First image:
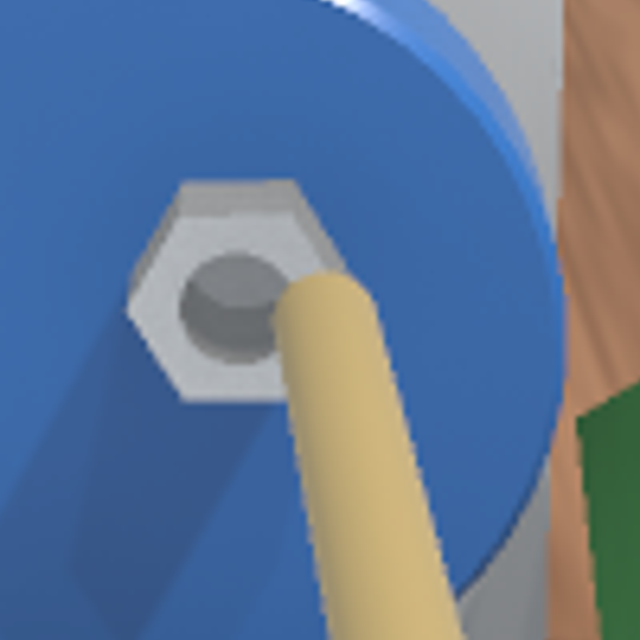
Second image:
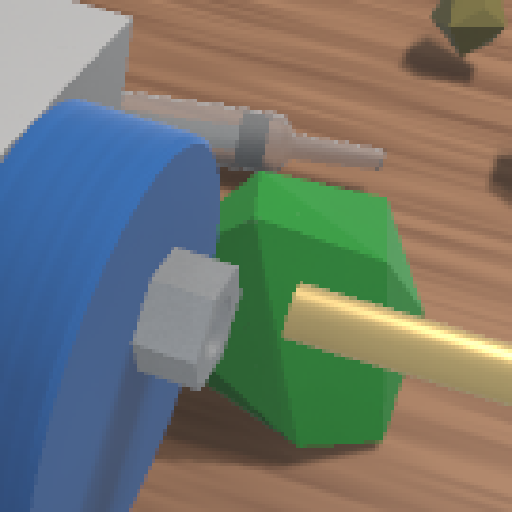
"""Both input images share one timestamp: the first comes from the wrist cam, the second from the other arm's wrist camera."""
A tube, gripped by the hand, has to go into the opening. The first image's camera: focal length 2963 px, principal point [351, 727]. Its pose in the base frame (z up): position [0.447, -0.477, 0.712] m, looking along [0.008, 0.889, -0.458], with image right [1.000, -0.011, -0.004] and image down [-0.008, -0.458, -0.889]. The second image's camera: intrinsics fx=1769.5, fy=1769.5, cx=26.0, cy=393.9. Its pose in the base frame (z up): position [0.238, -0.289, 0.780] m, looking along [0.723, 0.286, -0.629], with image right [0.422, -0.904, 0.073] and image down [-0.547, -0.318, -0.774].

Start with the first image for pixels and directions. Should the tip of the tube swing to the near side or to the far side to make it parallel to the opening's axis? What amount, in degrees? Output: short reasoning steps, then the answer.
Tip at [324, 321]
50 mm back along its center line: [384, 589]
If it were straight, that would be at [326, 572]
The difference has a component of 16.2 px to the far side
At about 13.63 px/mm, that's 16.2 / 13.63 = 1.2 mm
Its rear end leans asin(1.2 / 50) = 1° that way, so its tip points to the near side
Answer: far side, 1°
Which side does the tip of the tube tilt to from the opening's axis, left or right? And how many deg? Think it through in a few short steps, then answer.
Tip at [324, 321]
50 mm back along its center line: [384, 589]
If it were straight, that would be at [326, 572]
The difference has a component of 58.9 px right
At about 14.94 px/mm, that's 58.9 / 14.94 = 3.9 mm
Its rear end leans asin(3.9 / 50) = 4° that way, so its tip points left
Answer: left, 4°
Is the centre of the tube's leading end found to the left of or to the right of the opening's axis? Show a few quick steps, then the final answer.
Tip at [324, 321], opening at [238, 309]
Gap along the axis ≈ 8.4 mm
Pushed straight in, it lands at [324, 287]
Its miss has a component of 85.7 px right
Scale that way ≈ 11.85 px/mm
Offset = 85.7 / 11.85 = 7.2 mm
Answer: right
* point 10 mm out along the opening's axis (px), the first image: [235, 350]
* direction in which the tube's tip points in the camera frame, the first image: [-0.09, -0.48, 0.87]
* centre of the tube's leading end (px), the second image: [291, 310]
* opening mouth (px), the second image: [218, 329]
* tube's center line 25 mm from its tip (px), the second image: [460, 360]
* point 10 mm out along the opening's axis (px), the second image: [284, 350]
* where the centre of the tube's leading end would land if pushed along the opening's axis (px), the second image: [237, 292]
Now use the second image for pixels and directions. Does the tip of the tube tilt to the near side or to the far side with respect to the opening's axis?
near side
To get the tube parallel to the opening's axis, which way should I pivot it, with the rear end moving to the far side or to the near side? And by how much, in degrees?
near side, 5°
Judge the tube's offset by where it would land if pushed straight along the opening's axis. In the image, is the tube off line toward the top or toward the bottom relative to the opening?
Toward the top
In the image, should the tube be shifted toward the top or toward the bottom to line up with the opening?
Toward the bottom
